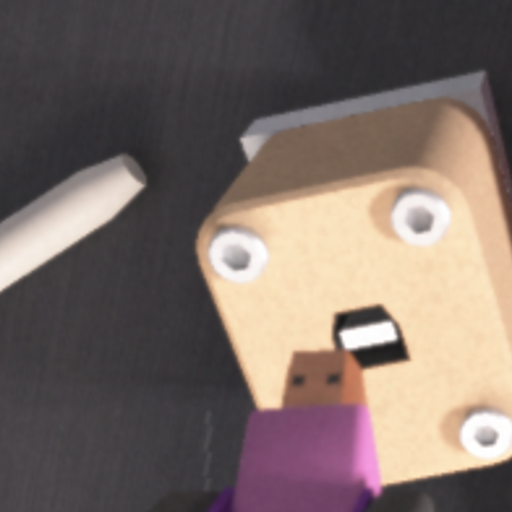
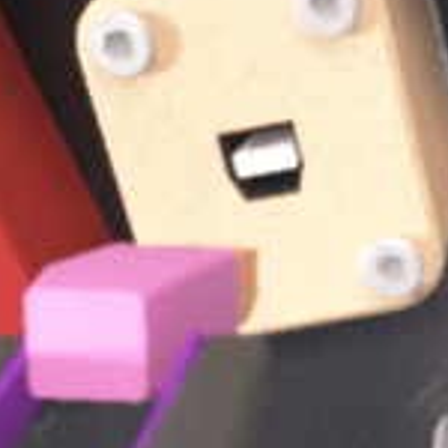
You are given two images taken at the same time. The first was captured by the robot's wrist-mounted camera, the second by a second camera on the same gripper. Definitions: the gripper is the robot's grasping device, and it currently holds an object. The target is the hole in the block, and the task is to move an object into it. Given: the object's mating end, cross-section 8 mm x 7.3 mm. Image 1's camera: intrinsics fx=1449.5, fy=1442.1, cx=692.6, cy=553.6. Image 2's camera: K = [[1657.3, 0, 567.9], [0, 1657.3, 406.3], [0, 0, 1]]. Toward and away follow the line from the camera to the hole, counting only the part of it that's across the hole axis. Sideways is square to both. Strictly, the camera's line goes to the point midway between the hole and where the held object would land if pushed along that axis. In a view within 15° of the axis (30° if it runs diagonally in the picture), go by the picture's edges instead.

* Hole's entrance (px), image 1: [367, 338]
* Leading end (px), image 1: [325, 377]
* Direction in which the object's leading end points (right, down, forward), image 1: [-0.12, -0.67, 0.74]
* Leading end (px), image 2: [219, 283]
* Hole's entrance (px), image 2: [263, 162]
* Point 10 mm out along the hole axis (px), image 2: [243, 187]
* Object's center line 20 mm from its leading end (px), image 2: [142, 318]
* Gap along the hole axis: 24 mm
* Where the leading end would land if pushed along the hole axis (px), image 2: [268, 213]
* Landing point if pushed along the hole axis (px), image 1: [360, 294]
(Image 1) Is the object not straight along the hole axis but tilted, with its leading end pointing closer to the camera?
Yes
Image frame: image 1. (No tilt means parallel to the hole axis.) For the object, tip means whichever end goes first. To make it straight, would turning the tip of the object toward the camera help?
No
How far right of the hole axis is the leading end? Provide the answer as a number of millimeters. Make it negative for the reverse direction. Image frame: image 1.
-3
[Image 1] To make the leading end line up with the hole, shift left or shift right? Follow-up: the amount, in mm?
3 mm right
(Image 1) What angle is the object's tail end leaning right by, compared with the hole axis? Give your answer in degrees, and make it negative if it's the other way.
+9
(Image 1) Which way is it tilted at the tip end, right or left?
left
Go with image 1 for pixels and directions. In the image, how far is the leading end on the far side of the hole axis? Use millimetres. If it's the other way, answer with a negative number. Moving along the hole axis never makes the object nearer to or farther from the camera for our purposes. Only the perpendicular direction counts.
-5
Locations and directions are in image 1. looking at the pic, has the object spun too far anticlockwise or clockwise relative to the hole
clockwise
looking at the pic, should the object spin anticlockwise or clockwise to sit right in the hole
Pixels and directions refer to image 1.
anticlockwise
